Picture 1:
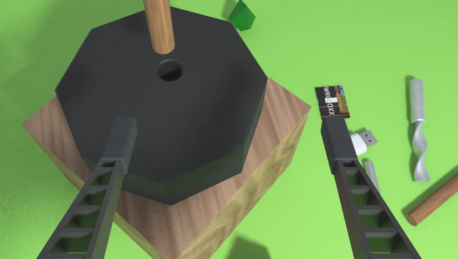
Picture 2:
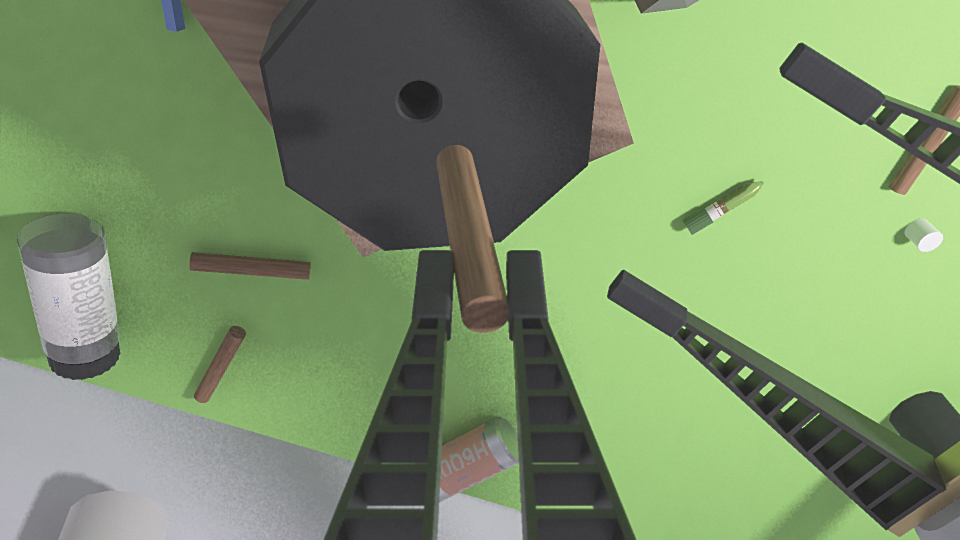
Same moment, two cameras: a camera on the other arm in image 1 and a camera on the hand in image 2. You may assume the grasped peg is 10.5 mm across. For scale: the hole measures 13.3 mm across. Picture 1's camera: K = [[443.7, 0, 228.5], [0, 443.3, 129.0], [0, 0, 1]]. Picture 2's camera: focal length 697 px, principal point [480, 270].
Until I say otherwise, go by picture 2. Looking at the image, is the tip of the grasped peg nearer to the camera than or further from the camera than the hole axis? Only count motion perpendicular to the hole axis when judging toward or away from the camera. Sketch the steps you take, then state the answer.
Picture 2: tip at [454, 161], hole at [419, 101]
Picture 1: tip at [163, 45], hole at [169, 70]
Let g be the gap along the axis, d the offset away from picture 2's camera, and s the offset to the right in picture 2
s ≈ 8.2 mm
In picture 2 it looks 17.4 mm out along the axis: 0.42 g + 0.91 d - 0.04 s = 17.4
In picture 1 it looks 11.9 mm out along the axis: 0.58 g - 0.29 d - 0.76 s = 11.9
Solving: g = 33.3 mm, d = 4.1 mm
Final answer: further
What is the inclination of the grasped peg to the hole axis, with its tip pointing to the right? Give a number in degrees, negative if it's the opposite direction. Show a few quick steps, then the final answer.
Tip at [454, 161]
50 mm back along its center line: [476, 269]
If it were straight, that would be at [473, 269]
The difference has a component of 3.2 px to the right
At about 4.34 px/mm, that's 3.2 / 4.34 = 0.7 mm
Its back end leans asin(0.7 / 50) = 1° that way, so its tip points to the left
Final answer: -1
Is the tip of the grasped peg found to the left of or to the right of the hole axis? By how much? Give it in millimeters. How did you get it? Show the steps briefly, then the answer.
Tip at [454, 161], hole at [419, 101]
Gap along the axis ≈ 33.2 mm
Pushed straight in, it lands at [445, 110]
Its miss has a component of 25.4 px to the right
Scale that way ≈ 3.12 px/mm
Offset = 25.4 / 3.12 = 8.1 mm
Final answer: right, 8.1 mm
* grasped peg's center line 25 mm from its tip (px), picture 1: [157, 7]
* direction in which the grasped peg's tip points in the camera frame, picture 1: [-0.03, 0.45, 0.89]
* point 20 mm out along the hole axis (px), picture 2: [422, 130]
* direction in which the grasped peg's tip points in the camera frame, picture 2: [-0.13, -0.62, 0.78]
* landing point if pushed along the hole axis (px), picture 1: [170, 84]
